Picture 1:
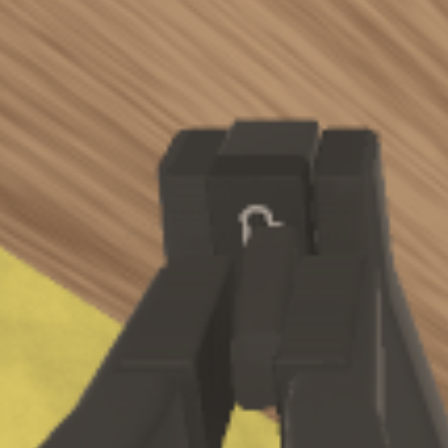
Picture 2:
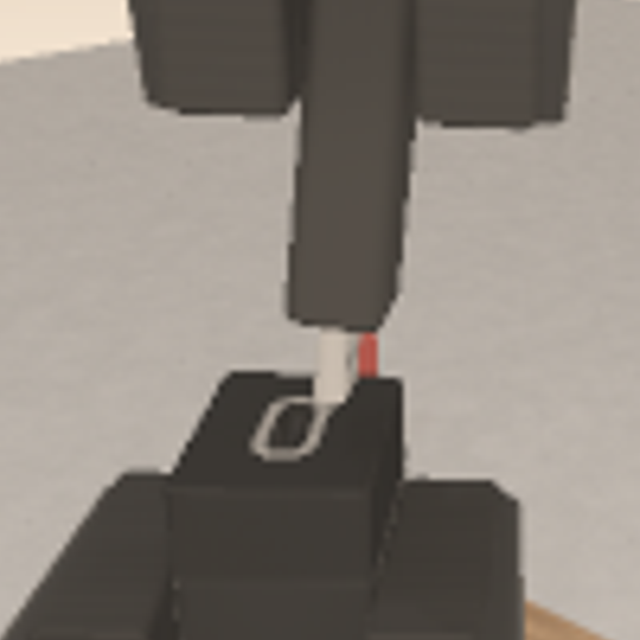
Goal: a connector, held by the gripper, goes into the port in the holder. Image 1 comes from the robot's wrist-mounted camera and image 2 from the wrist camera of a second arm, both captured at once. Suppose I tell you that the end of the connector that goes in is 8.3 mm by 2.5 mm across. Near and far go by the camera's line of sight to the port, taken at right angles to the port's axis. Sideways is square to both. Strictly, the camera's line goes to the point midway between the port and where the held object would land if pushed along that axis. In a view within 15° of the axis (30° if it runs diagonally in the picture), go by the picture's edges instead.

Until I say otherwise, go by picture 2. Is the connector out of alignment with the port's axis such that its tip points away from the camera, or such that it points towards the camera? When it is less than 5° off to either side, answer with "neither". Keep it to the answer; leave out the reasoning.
Towards
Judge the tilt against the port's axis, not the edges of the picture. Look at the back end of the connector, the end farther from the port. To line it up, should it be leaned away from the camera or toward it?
Toward it
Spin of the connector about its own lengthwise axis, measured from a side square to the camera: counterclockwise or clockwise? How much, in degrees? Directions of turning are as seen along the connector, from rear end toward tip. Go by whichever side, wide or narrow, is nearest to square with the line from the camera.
Can't tell exactly from this view: somewhere between 31° clockwise and 2° clockwise. A closer look or another angle would help.
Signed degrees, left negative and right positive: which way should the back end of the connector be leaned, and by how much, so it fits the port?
-8°
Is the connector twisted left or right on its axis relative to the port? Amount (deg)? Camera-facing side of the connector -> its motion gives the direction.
0°
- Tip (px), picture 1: (277, 244)
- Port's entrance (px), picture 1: (258, 233)
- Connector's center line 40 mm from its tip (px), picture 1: (260, 365)
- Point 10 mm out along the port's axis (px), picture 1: (247, 265)
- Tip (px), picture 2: (335, 390)
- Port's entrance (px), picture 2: (291, 427)
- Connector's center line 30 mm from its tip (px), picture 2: (369, 23)
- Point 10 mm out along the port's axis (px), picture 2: (284, 317)
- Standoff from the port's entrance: 4 mm
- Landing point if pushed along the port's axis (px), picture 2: (337, 428)
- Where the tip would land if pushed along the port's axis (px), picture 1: (281, 233)
